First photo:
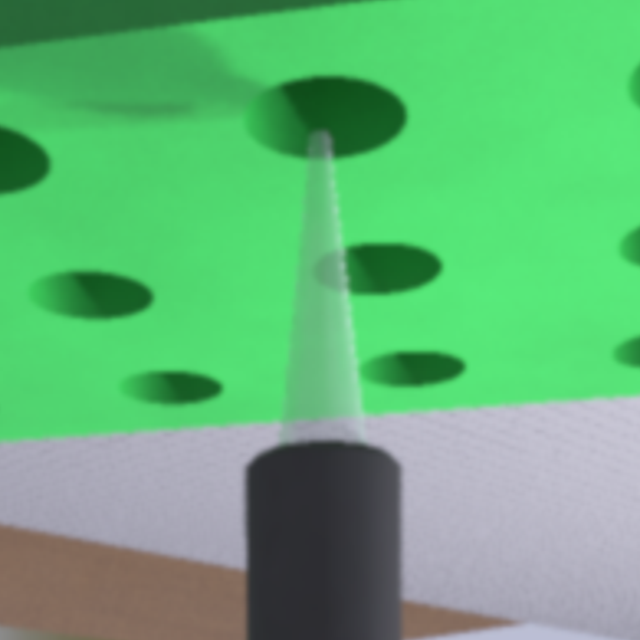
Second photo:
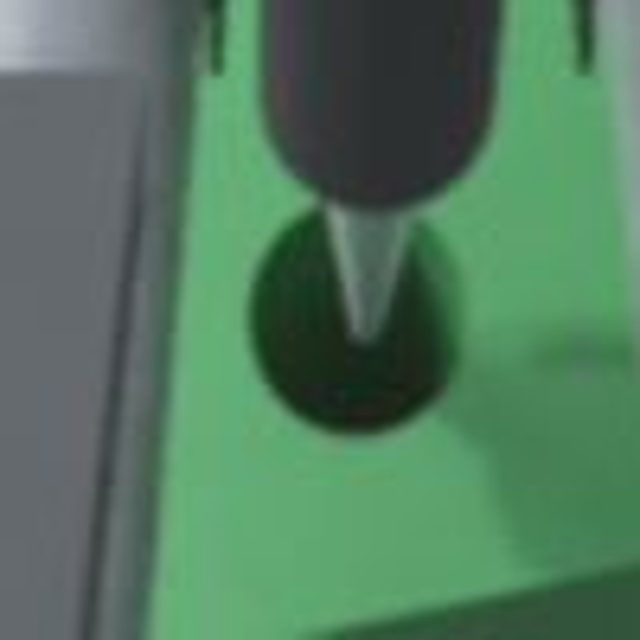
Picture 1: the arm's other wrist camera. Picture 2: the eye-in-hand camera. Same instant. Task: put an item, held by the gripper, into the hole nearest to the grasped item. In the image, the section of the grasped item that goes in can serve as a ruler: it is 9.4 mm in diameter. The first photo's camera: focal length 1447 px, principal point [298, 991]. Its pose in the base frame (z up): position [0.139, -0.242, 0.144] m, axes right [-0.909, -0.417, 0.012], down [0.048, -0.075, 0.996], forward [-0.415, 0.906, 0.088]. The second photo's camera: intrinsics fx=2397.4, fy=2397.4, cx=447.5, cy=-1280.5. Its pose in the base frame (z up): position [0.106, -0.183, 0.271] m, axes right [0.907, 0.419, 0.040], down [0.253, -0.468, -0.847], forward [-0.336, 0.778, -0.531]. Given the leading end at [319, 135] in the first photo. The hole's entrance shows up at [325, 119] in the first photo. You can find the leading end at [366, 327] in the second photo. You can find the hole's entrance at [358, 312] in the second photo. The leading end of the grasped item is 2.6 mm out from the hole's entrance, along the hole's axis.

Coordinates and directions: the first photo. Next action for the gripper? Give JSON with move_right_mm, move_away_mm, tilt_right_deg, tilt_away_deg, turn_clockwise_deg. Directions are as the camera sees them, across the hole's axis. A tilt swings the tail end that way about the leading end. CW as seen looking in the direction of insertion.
{"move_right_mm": 0.6, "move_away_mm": 2.3, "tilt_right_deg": 0, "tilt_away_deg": 0, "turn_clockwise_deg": 0}
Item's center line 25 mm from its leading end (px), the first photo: [322, 384]
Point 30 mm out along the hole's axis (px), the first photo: [328, 414]
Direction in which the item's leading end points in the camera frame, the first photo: [-0.01, -1.00, -0.09]
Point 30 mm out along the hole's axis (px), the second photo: [366, 103]
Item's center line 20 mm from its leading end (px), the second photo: [372, 190]
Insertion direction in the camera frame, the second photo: [-0.04, 0.85, 0.53]
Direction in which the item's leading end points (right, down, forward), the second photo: [-0.04, 0.85, 0.53]
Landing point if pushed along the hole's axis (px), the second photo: [366, 344]
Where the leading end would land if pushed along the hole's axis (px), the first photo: [319, 108]
